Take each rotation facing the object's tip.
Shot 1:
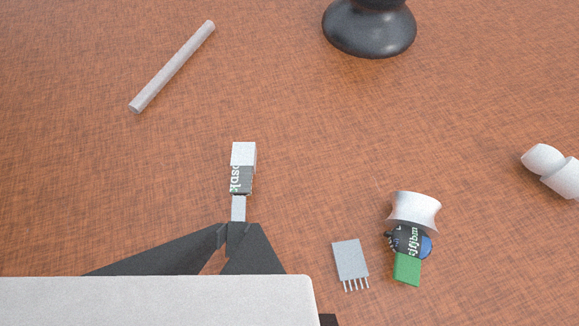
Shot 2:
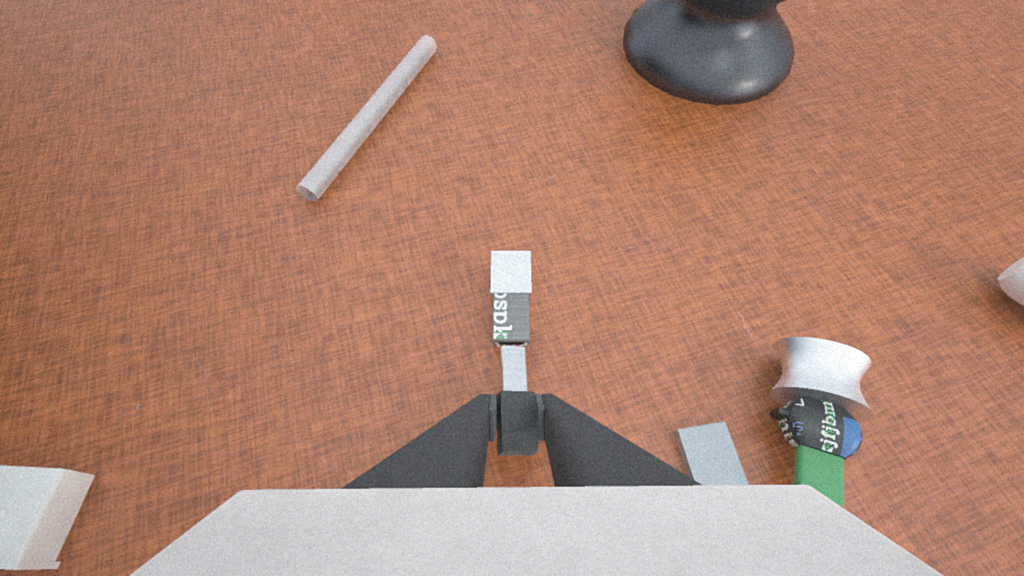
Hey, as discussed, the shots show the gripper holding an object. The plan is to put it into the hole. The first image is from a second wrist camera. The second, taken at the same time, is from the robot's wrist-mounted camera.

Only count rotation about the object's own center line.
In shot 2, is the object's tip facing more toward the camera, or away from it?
Away
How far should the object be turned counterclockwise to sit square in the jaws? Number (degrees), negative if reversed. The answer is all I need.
-15.0
